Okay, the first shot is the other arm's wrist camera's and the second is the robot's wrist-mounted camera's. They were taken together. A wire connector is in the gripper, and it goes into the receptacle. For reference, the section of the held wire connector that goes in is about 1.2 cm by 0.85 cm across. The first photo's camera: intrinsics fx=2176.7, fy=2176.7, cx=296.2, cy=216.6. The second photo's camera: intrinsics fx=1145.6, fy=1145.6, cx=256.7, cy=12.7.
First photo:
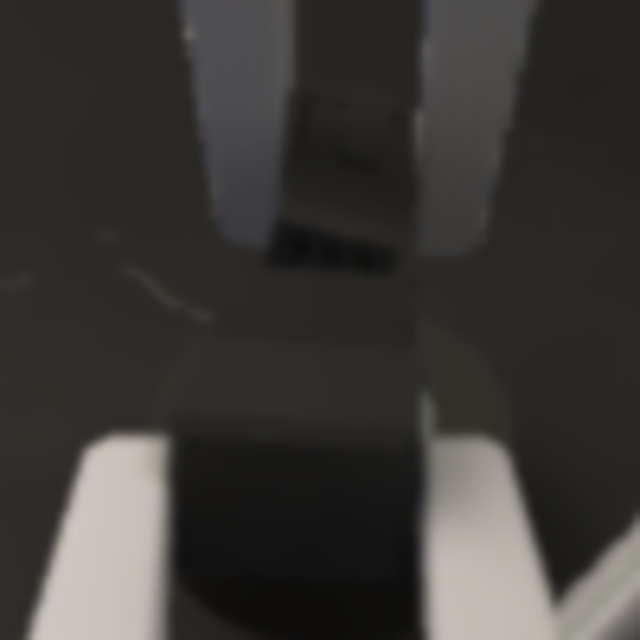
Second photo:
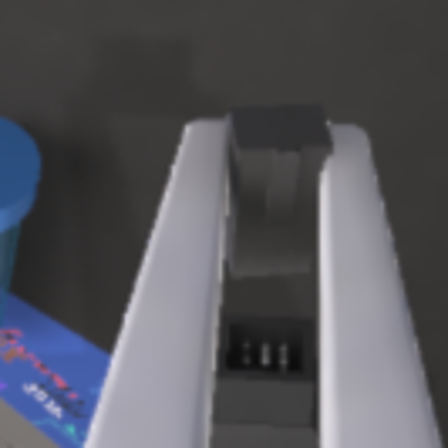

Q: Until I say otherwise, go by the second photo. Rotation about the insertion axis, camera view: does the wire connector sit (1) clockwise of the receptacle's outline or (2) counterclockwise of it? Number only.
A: 2

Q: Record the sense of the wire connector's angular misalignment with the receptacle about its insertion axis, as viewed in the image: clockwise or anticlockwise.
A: anticlockwise

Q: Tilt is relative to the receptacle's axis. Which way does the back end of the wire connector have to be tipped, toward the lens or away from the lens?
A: Toward the lens

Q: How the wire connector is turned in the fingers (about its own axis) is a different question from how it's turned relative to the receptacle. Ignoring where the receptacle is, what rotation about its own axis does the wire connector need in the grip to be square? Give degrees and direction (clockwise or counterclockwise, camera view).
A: 11° clockwise

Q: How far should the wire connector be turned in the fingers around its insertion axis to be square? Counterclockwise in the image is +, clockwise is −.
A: -11°

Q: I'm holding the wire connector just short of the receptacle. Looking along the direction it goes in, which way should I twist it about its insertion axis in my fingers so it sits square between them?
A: Clockwise

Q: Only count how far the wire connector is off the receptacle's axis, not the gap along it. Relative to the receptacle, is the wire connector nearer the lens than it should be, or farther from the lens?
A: Farther

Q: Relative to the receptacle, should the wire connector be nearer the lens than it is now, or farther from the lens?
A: Nearer

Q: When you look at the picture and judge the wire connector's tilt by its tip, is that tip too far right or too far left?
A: The tip is too far left.
